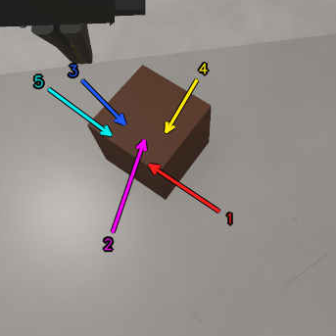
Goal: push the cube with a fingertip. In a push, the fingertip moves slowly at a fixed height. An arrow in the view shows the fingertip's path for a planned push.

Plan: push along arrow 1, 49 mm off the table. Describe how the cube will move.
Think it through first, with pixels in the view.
The push goes from (218, 210) to (150, 165).
In the view, it goes mostly left.
The center of mass is at (154, 134). Projected to the push's height, it's at (151, 122).
The push's line passes below the center of mass.
Pushing left, below the center of mass, turns it clockwise.
Answer: It slides, and turns clockwise by about 20° (seen from above).
